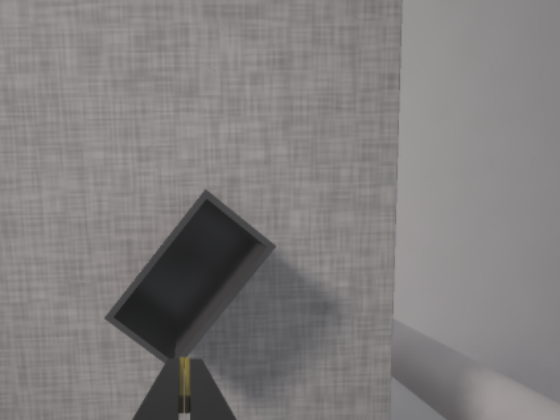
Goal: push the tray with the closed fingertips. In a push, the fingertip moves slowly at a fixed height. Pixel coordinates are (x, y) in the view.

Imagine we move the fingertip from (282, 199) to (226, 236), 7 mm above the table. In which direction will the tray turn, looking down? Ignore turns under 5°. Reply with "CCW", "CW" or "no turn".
no turn
